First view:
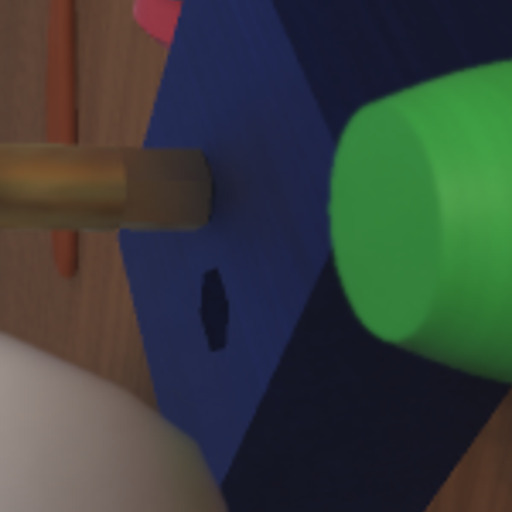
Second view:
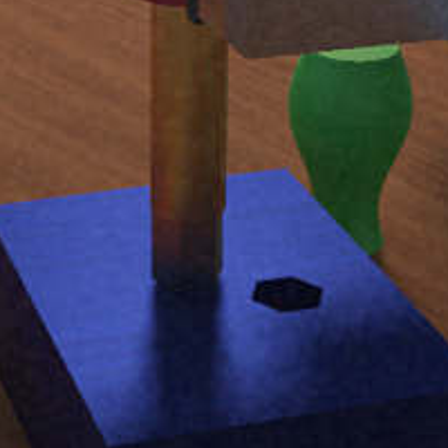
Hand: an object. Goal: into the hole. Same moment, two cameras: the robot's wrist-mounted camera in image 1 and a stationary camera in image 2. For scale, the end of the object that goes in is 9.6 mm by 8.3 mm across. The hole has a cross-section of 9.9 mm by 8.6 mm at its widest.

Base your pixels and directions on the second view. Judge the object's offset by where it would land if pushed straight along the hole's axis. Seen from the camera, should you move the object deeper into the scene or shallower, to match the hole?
Shallower
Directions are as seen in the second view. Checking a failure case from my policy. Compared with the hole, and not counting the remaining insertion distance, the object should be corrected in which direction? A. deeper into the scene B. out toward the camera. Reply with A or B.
B
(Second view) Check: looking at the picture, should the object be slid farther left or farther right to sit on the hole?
Farther right
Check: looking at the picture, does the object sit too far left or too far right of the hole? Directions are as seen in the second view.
Too far left
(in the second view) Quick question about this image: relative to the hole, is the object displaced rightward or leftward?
It's displaced leftward.
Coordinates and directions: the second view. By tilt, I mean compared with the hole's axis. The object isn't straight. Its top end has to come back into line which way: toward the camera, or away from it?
toward
